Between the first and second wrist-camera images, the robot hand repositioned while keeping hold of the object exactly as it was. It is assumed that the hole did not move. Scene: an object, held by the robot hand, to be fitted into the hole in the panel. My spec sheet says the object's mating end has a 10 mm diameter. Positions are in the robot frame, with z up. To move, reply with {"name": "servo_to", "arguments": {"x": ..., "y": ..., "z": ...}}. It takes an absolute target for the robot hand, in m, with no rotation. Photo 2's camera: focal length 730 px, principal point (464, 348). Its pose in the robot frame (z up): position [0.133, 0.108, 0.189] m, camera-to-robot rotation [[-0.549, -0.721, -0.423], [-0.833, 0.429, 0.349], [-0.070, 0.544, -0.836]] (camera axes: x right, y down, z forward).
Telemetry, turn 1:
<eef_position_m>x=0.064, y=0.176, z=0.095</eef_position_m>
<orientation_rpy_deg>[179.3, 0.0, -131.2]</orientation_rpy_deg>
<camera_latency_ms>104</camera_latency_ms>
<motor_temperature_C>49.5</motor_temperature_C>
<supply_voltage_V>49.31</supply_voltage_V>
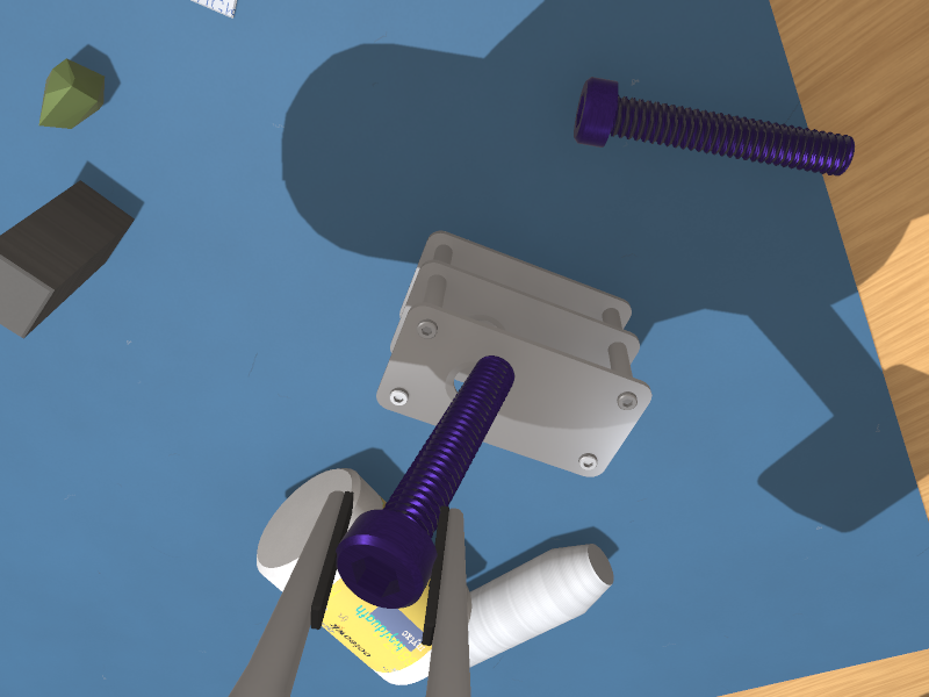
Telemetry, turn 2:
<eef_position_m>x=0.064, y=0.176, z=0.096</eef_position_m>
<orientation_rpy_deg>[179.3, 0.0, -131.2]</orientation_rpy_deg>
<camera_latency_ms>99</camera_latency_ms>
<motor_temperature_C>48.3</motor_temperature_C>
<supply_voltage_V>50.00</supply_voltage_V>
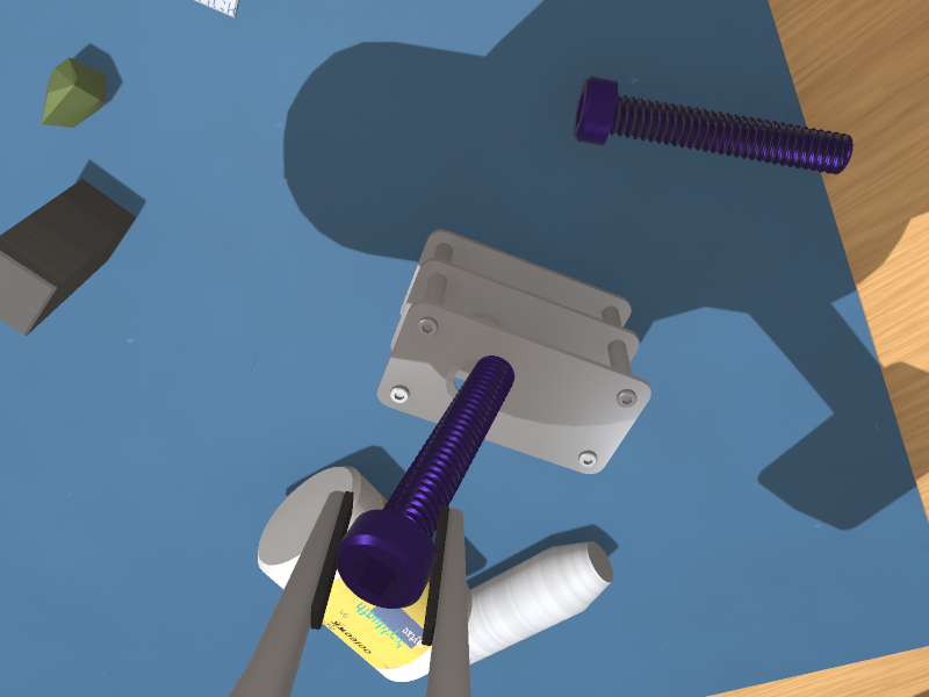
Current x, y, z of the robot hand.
x=0.064, y=0.176, z=0.096
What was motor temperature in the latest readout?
48.3 C
